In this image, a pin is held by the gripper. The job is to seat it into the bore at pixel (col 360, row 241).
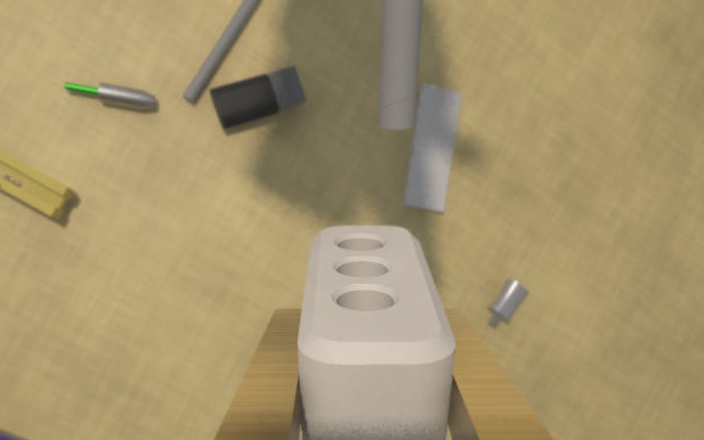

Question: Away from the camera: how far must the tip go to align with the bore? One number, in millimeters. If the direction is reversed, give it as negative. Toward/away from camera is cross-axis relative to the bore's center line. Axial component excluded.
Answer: -5.4

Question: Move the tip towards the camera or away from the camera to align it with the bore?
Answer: towards

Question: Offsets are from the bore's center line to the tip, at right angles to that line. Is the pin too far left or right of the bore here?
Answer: right

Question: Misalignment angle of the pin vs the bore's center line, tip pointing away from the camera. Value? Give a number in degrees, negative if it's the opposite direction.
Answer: 2

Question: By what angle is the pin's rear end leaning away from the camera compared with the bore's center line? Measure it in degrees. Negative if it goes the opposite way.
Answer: -2
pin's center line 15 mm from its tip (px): (400, 37)
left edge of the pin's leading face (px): (378, 125)
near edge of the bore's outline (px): (359, 249)
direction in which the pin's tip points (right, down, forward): [-0.01, 0.86, 0.51]
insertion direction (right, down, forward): [0.00, 0.88, 0.48]
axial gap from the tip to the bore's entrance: 21.3 mm
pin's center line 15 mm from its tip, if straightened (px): (400, 36)
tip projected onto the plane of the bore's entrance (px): (392, 233)
